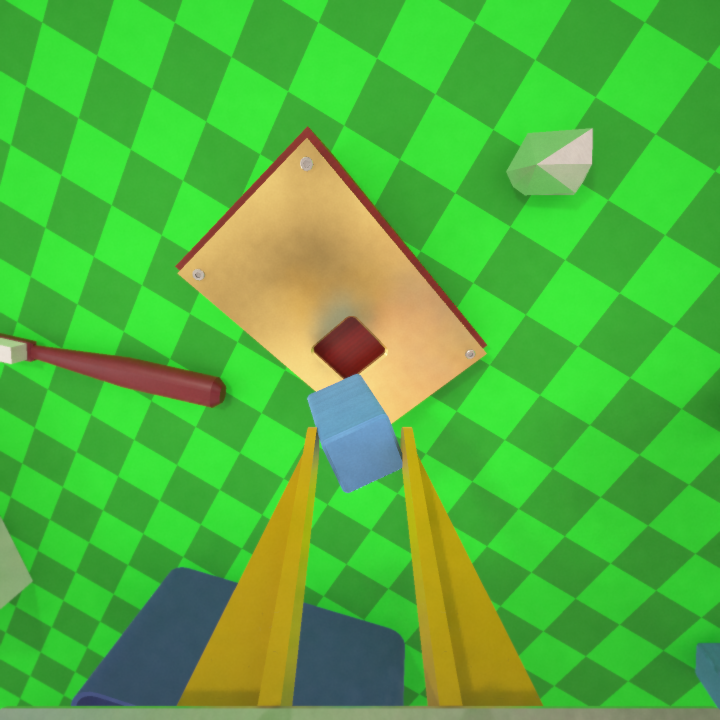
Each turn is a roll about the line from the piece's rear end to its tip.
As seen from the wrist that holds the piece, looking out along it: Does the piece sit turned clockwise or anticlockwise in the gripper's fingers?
Anticlockwise
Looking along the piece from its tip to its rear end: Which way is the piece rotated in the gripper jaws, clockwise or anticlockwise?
Clockwise
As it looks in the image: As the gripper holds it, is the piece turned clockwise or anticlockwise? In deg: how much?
Anticlockwise, 20 degrees
